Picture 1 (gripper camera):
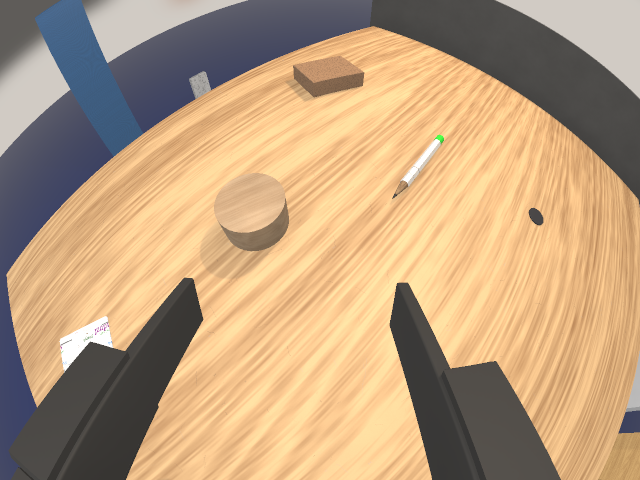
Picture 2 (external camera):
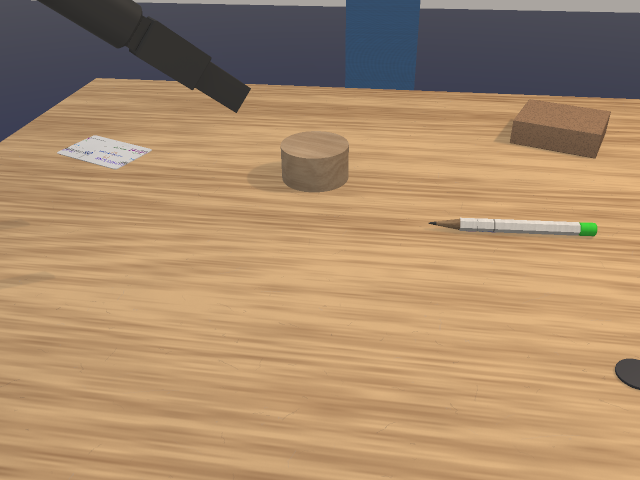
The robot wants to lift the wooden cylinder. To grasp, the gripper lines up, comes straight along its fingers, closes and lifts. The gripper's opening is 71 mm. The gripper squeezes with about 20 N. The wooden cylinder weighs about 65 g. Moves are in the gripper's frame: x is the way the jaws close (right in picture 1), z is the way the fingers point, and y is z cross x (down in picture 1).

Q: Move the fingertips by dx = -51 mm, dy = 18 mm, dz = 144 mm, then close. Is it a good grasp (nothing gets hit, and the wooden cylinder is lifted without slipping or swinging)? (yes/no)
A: yes

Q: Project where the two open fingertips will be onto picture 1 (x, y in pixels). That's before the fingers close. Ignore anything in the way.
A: (215, 223) and (292, 223)

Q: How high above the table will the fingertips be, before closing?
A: 19 mm
